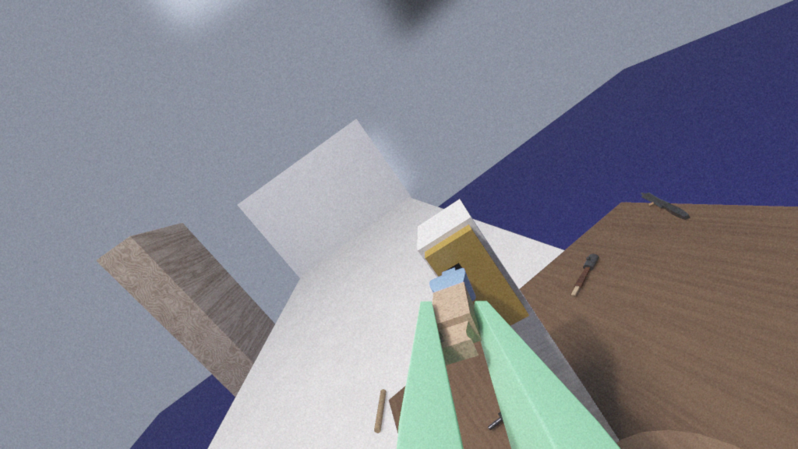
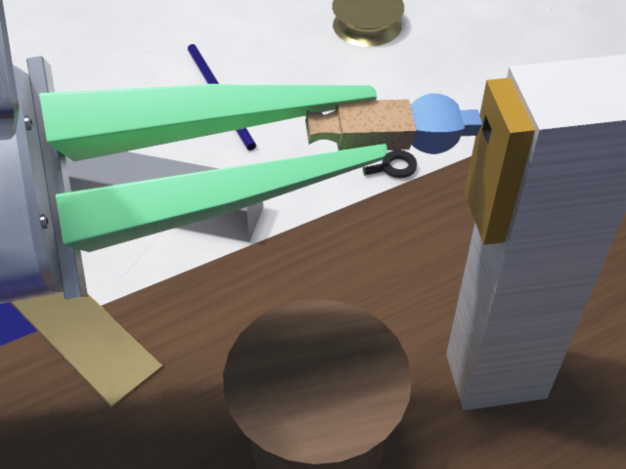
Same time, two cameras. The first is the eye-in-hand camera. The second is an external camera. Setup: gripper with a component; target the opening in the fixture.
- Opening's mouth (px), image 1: (456, 272)
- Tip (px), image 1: (450, 275)
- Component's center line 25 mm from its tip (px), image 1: (453, 297)
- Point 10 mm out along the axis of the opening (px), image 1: (458, 281)
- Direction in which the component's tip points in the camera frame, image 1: [0.12, -0.23, 0.97]
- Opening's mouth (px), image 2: (486, 129)
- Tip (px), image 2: (477, 122)
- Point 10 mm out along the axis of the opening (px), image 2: (460, 132)
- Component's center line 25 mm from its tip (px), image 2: (412, 124)
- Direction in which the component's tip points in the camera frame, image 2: [0.99, -0.05, 0.15]
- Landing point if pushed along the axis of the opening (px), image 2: (485, 121)
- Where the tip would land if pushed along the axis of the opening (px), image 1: (450, 273)
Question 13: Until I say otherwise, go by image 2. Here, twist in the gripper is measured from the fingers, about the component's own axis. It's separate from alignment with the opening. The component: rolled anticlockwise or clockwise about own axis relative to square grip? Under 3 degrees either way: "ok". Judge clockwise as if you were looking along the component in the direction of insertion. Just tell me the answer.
Anticlockwise
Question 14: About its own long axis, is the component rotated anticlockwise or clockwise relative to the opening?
Clockwise
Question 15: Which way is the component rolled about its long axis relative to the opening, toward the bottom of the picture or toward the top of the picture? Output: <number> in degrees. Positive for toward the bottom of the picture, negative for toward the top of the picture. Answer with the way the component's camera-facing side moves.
11
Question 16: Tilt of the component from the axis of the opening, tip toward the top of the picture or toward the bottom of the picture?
Down
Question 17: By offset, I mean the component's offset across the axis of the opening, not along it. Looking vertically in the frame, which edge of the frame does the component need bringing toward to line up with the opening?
The bottom edge
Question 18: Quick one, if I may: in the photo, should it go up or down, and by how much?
Down, 3.0 mm
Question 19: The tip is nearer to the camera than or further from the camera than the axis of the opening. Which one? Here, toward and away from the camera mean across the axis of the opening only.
Further
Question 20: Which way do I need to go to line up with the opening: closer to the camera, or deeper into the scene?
Closer to the camera.
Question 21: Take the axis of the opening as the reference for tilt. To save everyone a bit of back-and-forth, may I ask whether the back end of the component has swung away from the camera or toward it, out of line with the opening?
Toward
